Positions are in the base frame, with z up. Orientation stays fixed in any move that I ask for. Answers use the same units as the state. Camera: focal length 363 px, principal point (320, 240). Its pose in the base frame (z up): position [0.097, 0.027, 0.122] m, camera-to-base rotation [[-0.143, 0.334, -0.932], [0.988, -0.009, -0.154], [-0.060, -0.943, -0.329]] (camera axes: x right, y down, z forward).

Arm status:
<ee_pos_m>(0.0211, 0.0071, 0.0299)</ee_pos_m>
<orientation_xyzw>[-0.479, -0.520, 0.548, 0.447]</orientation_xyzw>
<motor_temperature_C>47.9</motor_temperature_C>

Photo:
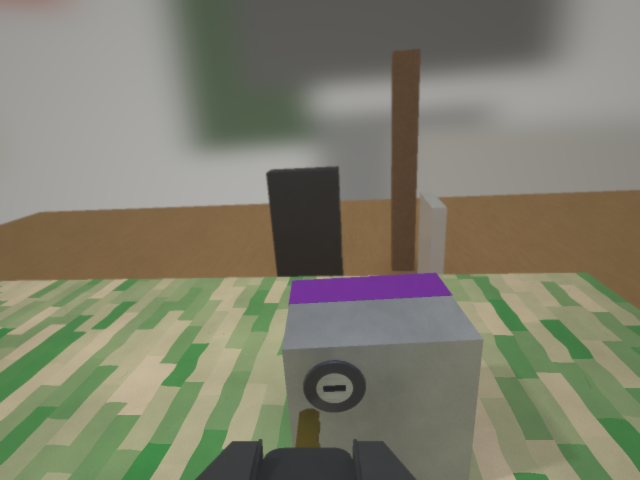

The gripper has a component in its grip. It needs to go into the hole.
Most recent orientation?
[-0.479, -0.520, 0.548, 0.447]

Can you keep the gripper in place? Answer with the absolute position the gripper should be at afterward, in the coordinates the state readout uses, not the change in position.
(0.0211, 0.0071, 0.0299)
